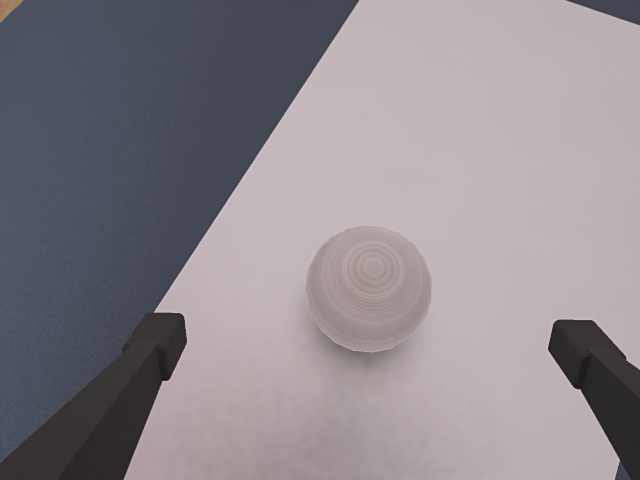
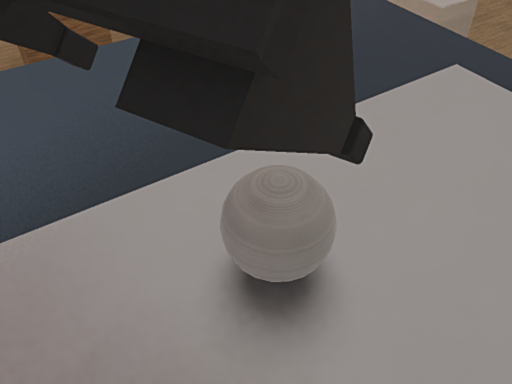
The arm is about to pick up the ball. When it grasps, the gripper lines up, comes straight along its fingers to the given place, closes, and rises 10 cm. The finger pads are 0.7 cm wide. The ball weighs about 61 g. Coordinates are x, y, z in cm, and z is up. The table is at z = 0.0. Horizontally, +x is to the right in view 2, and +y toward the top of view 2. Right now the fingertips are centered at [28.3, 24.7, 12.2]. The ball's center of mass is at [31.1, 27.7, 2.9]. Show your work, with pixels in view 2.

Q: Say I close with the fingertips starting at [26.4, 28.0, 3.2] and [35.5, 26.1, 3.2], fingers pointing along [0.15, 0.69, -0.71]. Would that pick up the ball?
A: Open fingertips: [182, 214] and [371, 243]
Their height above the table: 3.2 cm
Way in: clear.
The fingers overlap it by 2.2 cm from their tips.
Width at the pads: 5.4 cm
Once gripped, the pads press on it about 15° from head-on.
Weight: about 61 g
Center of mass: [278, 223]
The pads can hold that.
Answer: Yes
